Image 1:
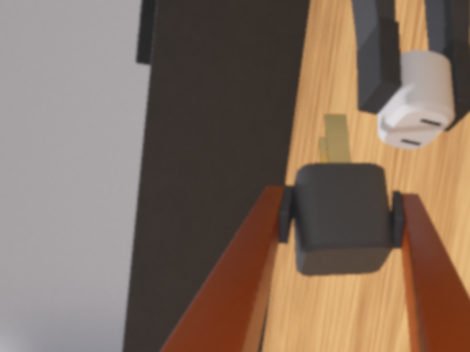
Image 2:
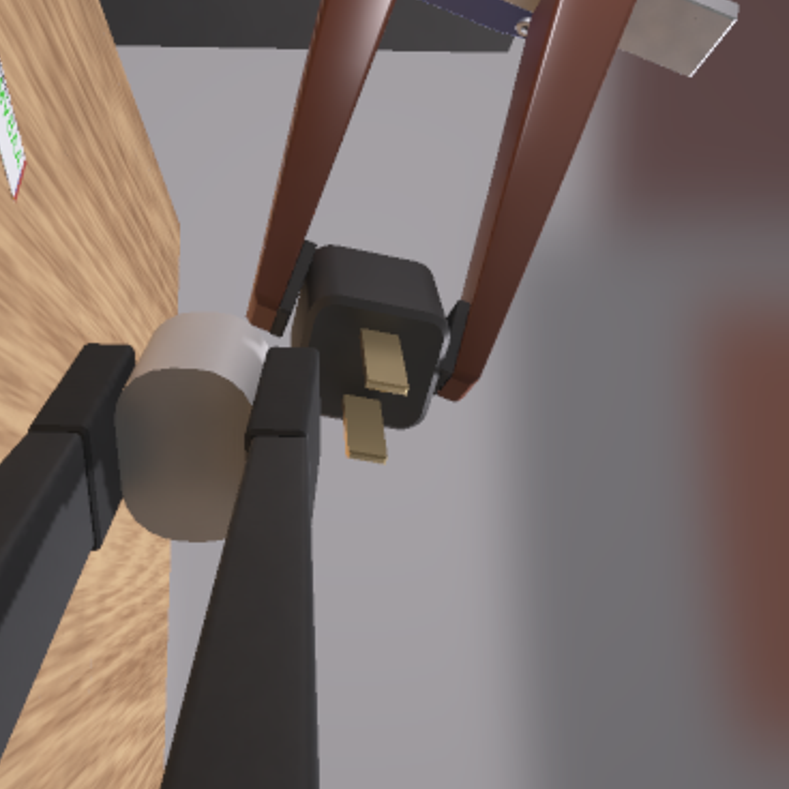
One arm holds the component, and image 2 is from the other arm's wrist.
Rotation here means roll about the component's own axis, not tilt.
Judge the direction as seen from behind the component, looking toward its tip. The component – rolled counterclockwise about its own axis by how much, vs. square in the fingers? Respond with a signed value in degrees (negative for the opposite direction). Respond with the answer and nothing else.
-7

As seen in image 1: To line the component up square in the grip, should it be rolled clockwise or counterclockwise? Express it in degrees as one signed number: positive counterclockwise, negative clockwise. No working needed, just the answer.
+7

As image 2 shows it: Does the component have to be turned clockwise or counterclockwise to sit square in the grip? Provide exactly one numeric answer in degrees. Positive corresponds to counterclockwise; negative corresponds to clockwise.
-7
